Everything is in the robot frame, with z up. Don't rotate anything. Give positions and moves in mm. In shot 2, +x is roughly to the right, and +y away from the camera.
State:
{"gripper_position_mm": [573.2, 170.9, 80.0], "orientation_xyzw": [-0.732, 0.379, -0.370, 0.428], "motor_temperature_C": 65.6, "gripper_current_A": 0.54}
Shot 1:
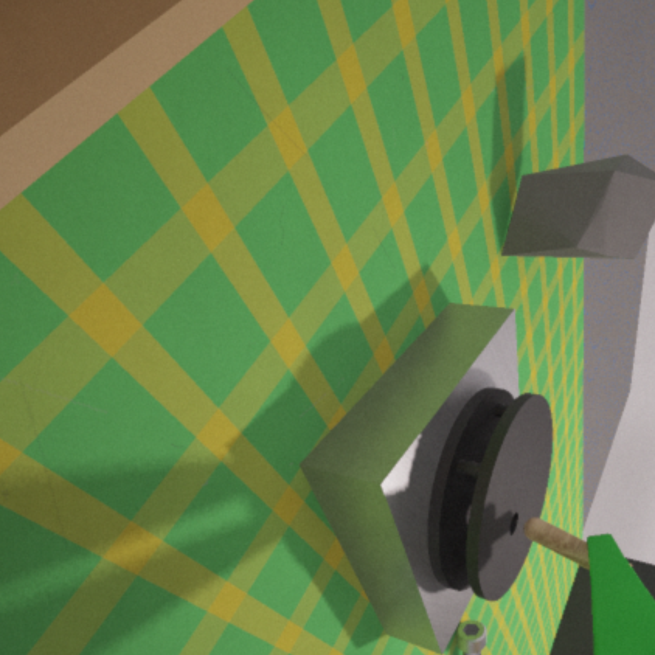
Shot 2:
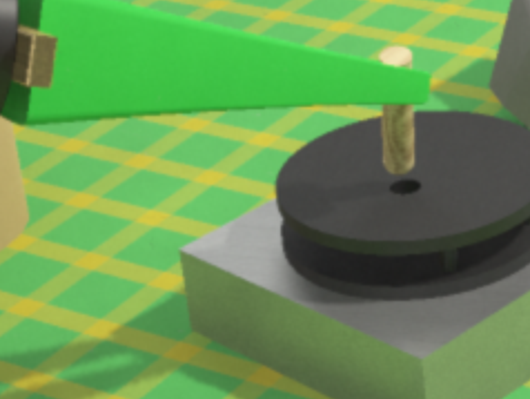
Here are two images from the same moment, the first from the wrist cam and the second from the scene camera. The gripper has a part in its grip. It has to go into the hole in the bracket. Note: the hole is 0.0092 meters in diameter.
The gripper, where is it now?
[573.2, 170.9, 80.0]
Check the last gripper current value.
0.54 A
